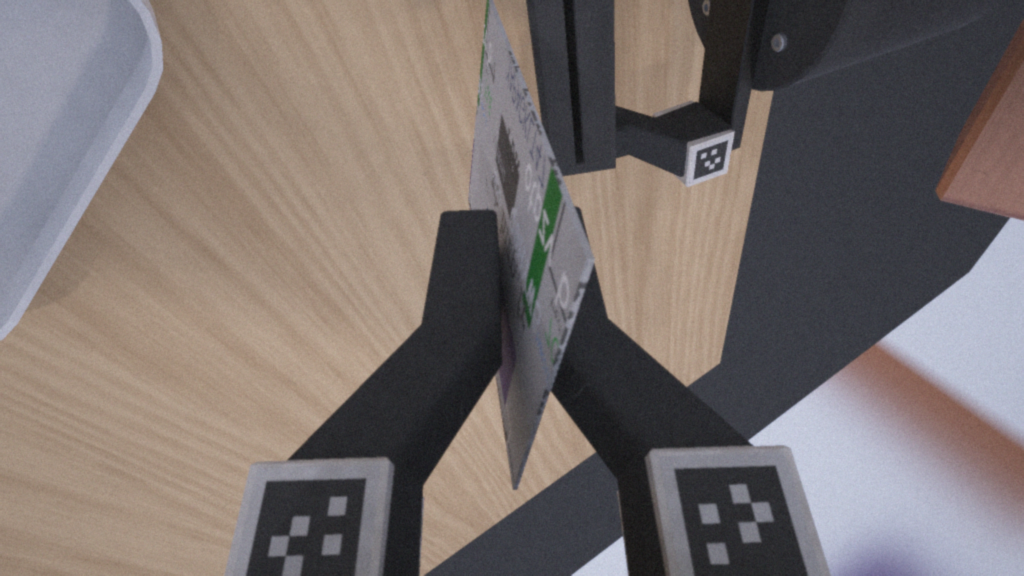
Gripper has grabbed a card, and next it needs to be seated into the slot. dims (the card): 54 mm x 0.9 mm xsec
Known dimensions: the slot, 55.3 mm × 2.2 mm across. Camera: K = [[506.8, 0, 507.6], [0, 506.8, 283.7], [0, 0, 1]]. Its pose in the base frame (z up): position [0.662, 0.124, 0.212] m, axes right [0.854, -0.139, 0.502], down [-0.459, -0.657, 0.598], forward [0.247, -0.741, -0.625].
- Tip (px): [477, 111]
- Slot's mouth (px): [573, 68]
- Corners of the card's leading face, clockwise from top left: [486, 1], [490, 2], [471, 195], [468, 195]
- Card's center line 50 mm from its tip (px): [505, 237]
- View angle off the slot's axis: 25°
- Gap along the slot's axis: 1.9 mm
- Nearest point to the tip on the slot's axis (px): [573, 71]
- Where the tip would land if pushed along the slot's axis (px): [477, 108]

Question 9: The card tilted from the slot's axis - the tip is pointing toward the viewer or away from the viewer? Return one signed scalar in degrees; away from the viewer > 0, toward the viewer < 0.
1

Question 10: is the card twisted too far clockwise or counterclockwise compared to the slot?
clockwise

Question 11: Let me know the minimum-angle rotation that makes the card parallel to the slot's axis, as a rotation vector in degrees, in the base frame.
[1, -7, 0]

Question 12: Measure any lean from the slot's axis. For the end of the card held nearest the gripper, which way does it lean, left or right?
right

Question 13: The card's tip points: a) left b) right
a

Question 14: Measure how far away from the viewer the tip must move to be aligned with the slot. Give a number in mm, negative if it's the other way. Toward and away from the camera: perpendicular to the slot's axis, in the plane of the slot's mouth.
-7.0

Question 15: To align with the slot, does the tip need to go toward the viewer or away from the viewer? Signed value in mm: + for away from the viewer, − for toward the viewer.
-7.0

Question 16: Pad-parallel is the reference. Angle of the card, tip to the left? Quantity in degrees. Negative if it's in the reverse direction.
7

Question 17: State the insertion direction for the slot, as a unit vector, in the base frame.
[0.48, -0.02, -0.88]

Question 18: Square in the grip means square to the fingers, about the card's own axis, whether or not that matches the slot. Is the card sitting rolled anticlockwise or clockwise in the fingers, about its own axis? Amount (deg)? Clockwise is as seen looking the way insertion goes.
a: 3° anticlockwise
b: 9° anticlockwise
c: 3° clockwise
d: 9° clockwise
d

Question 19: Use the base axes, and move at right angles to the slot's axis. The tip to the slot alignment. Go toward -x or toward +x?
+x
